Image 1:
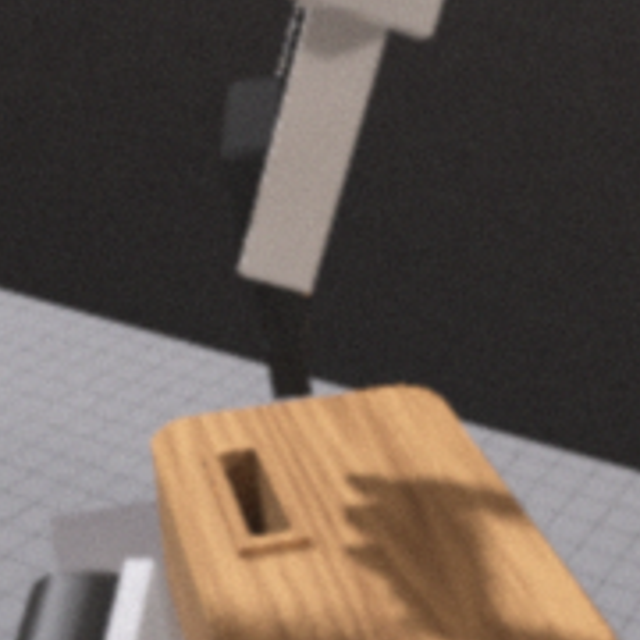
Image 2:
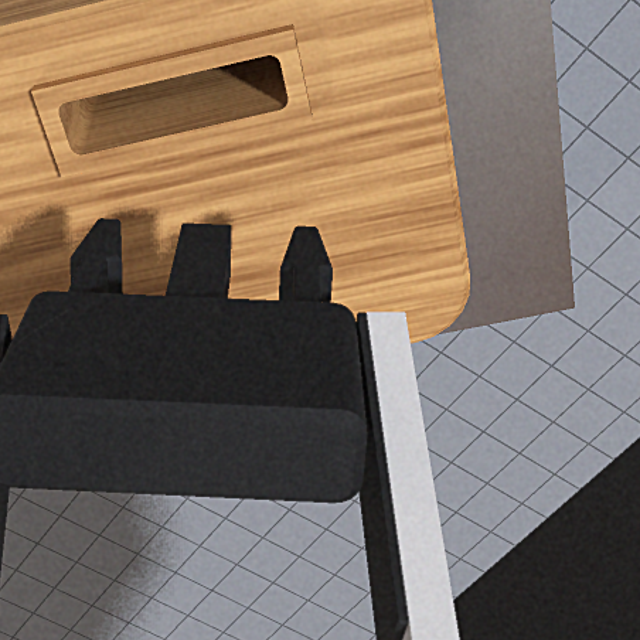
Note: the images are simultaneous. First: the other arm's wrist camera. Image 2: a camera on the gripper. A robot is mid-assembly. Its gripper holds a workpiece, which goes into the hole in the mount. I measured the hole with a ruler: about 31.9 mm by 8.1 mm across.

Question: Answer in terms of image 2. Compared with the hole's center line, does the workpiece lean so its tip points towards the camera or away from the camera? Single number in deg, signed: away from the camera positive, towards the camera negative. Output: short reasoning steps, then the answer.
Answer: Tip at (206, 248)
30 mm back along its center line: (186, 362)
If it were straight, that would be at (201, 387)
The difference has a component of 22.9 px towards the camera
At about 7.87 px/mm, that's 22.9 / 7.87 = 2.9 mm
Its back end leans asin(2.9 / 30) = 6° that way, so its tip points away from the camera
=> +6
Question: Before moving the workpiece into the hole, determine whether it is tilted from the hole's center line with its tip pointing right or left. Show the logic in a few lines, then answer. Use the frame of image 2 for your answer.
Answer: Tip at (206, 248)
30 mm back along its center line: (186, 362)
If it were straight, that would be at (201, 387)
The difference has a component of 16.2 px left
At about 9.63 px/mm, that's 16.2 / 9.63 = 1.7 mm
Its back end leans asin(1.7 / 30) = 3° that way, so its tip points right
=> right
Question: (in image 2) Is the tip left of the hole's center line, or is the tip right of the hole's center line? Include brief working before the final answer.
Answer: Tip at (206, 248), hole at (172, 106)
Gap along the axis ≈ 25.2 mm
Pushed straight in, it lands at (210, 164)
Its miss has a component of 41.8 px right
Scale that way ≈ 7.03 px/mm
Offset = 41.8 / 7.03 = 5.9 mm
=> right
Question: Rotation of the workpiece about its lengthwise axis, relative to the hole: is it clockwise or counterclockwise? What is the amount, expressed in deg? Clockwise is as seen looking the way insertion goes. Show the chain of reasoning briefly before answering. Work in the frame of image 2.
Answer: Across its tip, its midline runs from (97, 244) to (317, 252)
Matched to the hole, that would run from (101, 269) to (315, 226)
So it's rolled about 15° clockwise
=> clockwise, 15°
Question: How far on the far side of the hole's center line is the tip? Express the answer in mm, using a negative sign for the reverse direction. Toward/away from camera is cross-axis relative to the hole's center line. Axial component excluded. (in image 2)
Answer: +8.3
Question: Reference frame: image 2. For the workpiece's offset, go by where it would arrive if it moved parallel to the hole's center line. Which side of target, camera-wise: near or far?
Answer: Far.
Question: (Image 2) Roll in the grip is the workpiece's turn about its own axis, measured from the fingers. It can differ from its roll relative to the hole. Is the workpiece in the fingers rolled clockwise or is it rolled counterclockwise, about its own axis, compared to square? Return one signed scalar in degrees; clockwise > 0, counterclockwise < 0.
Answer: 0
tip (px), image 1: (293, 360)
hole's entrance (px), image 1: (252, 490)
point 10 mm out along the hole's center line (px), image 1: (249, 445)
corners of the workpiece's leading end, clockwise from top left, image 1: (275, 326), (311, 322), (312, 396), (273, 400)
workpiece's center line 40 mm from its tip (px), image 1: (260, 154)
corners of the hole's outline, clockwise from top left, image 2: (55, 104), (278, 52), (290, 107), (73, 156)
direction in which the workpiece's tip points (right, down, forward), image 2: [0.05, -0.48, 0.87]
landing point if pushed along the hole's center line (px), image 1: (297, 474)
